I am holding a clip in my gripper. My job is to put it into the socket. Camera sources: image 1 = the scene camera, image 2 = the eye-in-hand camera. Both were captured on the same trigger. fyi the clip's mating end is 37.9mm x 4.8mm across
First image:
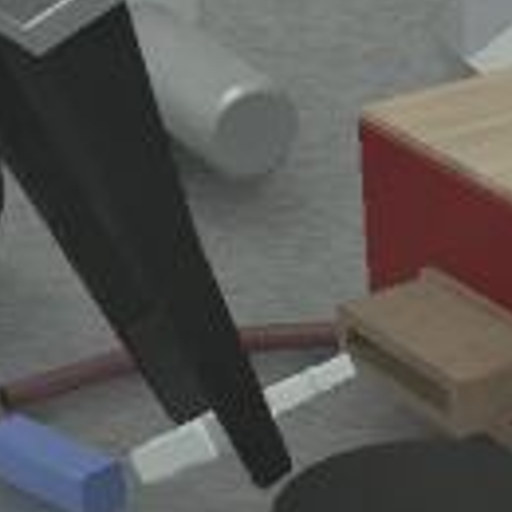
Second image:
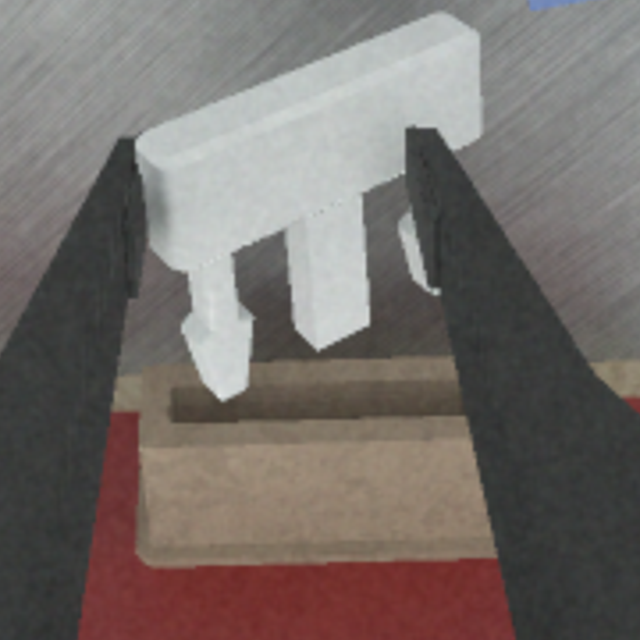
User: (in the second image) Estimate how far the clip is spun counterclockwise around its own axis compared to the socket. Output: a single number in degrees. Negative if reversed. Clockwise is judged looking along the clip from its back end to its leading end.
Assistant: 32

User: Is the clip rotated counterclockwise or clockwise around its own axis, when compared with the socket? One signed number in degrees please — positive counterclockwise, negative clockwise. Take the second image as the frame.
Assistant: 32

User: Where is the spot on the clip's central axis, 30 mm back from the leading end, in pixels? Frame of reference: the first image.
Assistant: [192, 444]

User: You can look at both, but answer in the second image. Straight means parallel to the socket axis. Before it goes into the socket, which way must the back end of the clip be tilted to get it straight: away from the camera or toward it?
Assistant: The back end must be tilted 9° toward the camera.

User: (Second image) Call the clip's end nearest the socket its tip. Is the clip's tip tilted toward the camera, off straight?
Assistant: Yes.

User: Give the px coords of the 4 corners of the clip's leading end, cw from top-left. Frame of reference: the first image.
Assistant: [282, 381], [346, 352], [357, 374], [293, 402]

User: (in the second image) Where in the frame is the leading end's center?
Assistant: [332, 329]

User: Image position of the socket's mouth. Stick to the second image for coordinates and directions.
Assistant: [320, 400]

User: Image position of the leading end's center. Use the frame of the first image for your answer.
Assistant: [319, 378]

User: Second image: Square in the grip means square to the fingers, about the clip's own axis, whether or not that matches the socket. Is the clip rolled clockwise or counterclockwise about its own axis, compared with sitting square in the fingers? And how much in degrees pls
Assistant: counterclockwise, 32 degrees

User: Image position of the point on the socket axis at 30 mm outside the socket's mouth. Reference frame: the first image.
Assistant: [266, 411]

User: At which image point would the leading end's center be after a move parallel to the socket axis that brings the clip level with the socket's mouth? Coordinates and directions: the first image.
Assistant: [392, 354]

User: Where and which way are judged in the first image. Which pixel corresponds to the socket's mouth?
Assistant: [397, 370]

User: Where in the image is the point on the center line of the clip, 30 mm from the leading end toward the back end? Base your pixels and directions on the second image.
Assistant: [315, 120]

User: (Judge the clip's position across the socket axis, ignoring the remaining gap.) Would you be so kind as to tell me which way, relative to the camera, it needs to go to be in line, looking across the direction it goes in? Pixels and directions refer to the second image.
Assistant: Away from the camera

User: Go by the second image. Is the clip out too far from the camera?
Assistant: No

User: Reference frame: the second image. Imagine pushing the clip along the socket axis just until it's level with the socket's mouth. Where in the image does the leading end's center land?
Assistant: [333, 418]

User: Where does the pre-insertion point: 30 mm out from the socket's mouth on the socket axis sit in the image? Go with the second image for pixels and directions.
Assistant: [318, 236]

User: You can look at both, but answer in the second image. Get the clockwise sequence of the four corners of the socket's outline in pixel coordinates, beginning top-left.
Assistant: [168, 386], [471, 377], [477, 415], [167, 424]

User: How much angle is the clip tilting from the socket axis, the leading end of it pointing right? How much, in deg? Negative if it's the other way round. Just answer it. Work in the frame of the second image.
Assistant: 3

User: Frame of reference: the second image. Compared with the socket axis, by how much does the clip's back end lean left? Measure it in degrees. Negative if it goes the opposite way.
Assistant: 3

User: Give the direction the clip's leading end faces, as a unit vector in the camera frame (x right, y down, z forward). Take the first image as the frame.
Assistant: [0.77, -0.43, 0.48]

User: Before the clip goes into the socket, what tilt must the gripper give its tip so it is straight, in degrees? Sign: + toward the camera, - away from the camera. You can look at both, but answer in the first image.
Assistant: -2°
